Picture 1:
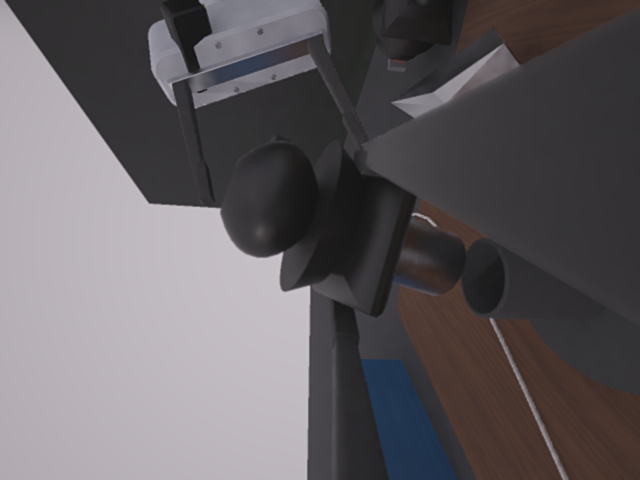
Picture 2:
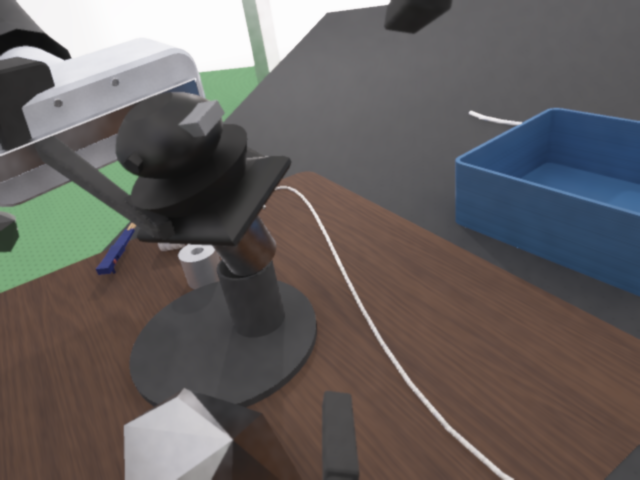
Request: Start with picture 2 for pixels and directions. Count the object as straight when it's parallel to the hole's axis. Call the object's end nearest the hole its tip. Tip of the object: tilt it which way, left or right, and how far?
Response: 17° to the left

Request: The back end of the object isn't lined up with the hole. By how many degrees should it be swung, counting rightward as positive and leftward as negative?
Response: +17°

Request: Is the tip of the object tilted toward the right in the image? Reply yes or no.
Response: yes

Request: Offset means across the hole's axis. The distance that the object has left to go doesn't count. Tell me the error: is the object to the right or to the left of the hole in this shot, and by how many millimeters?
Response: To the right, 5.4 millimeters

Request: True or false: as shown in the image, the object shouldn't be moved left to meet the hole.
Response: False

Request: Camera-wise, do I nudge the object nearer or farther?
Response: farther

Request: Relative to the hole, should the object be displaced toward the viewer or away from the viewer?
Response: Away from the viewer

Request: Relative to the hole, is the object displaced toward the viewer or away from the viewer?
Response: Toward the viewer

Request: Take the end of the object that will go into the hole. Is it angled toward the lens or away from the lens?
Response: Away from the lens

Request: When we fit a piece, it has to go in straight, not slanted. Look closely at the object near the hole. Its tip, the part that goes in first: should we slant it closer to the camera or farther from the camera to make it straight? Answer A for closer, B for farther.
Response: A
